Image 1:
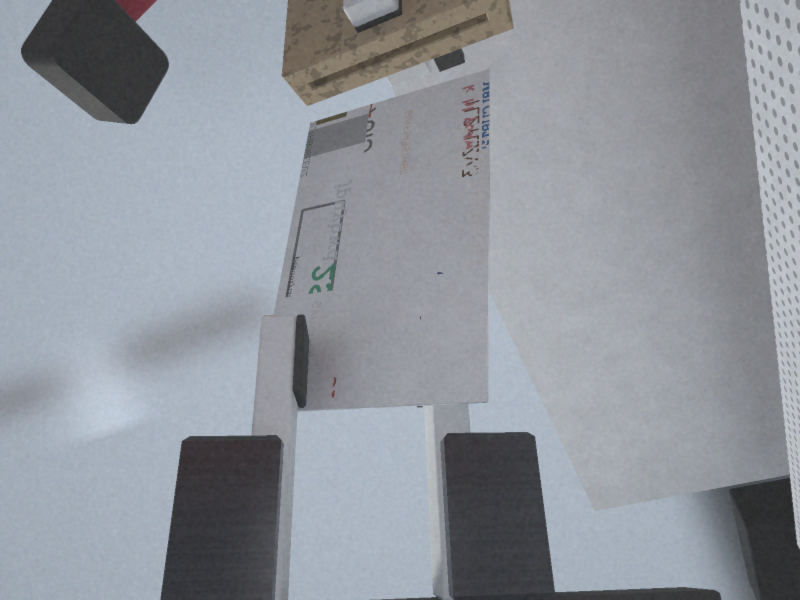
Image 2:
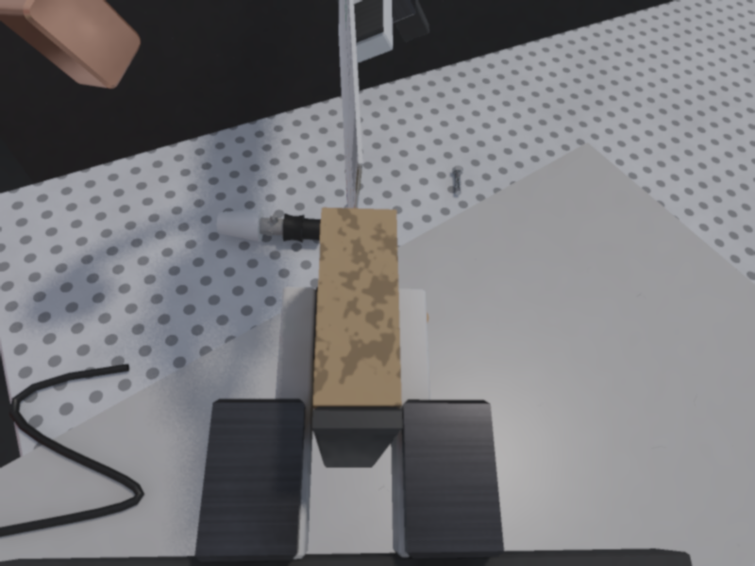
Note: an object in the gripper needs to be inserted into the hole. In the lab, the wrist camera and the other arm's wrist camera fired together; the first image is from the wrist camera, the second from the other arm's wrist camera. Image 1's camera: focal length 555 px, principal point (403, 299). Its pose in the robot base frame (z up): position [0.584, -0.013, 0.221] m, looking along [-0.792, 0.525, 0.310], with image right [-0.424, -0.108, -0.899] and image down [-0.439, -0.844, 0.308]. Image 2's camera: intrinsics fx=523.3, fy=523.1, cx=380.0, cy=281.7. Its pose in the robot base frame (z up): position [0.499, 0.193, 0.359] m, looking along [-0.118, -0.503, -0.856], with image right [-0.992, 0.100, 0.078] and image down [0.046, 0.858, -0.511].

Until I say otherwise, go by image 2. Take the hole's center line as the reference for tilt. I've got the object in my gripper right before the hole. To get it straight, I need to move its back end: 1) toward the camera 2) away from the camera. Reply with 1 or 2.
2
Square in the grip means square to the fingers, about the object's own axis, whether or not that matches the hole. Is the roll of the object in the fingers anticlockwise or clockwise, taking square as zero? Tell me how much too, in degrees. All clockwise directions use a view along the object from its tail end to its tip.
anticlockwise, 30.0°
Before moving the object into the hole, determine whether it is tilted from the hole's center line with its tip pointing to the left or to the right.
right
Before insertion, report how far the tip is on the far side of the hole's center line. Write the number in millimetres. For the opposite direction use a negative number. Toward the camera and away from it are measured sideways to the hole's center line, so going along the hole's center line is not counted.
0
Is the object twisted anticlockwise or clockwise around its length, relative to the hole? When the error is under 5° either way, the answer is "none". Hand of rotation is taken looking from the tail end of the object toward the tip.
none
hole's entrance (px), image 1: (393, 54)
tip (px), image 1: (394, 98)
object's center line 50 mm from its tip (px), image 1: (377, 256)
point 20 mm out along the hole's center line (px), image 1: (394, 107)
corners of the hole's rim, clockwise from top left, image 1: (308, 83), (485, 14), (488, 21), (312, 89)
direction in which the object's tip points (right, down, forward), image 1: [0.07, -0.90, 0.43]
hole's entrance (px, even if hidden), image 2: (354, 281)
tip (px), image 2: (354, 221)
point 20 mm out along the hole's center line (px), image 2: (355, 209)
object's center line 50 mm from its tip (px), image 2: (346, 59)
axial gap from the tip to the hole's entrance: 17 mm
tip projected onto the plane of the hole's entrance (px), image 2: (354, 281)
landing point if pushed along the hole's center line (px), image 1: (392, 54)
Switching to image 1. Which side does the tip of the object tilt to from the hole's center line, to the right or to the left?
right
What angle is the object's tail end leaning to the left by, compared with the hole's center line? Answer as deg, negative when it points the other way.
5.9
